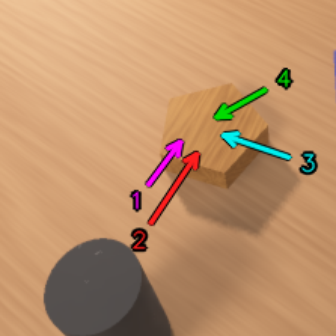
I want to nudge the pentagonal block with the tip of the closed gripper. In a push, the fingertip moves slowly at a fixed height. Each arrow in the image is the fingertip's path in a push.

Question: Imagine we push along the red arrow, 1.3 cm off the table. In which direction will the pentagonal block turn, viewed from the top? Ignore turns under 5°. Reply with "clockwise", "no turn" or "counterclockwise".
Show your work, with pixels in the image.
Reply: The push goes from [151, 222] to [196, 154].
In the image, it goes mostly up.
The center of mass is at [212, 133].
The push's line passes through the center of mass.
Pushing up, through the center of mass, slides it with almost no turn.
Answer: no turn
